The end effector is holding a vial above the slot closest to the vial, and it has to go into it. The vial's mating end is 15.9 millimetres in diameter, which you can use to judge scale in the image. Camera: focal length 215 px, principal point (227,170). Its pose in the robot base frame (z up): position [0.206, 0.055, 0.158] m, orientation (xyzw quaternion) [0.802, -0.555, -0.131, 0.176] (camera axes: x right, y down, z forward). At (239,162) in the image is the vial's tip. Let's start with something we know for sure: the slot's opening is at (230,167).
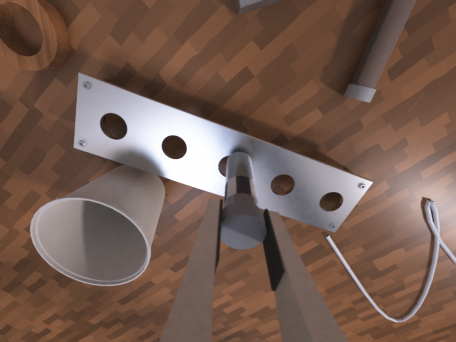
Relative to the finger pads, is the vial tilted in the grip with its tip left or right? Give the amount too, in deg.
1° left
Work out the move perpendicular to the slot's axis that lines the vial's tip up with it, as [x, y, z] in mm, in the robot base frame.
[-6.6, 3.4, 0.0]
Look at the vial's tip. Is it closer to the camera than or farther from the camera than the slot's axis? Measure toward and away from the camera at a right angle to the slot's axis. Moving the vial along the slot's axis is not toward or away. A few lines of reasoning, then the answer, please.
Tip at (239,162), slot at (230,167)
Gap along the axis ≈ 3.5 mm
Pushed straight in, it lands at (238,160)
Its miss has a component of 6.6 px closer to the camera
Scale that way ≈ 1.39 px/mm
Offset = 6.6 / 1.39 = 4.7 mm
=> closer
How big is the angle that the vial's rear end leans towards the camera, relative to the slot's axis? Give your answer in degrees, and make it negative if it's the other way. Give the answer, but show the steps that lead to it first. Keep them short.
Tip at (239,162)
50 mm back along its center line: (241,214)
If it were straight, that would be at (242,207)
The difference has a component of 7.4 px farther from the camera
At about 1.88 px/mm, that's 7.4 / 1.88 = 3.9 mm
Its rear end leans asin(3.9 / 50) = 4° that way, so its tip points closer to the camera
=> -4
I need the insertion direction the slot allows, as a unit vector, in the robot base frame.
[0.00, 0.00, -1.00]
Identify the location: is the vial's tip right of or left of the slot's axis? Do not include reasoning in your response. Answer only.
right
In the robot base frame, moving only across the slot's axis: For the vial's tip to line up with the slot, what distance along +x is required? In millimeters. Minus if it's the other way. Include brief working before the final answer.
Move right ≈ -5.7 mm, along [0.39, -0.92, 0.00]
Move farther from the camera ≈ 4.8 mm, along [-0.92, -0.39, 0.00]
x: -5.7 × 0.39 + 4.8 × -0.92 = -6.6 mm
=> -6.6
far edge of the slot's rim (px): (230,178)
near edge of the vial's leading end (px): (238,152)
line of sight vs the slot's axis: 24°
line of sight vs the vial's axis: 28°
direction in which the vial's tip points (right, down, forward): [0.02, -0.50, 0.87]
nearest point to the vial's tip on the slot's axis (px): (230,169)
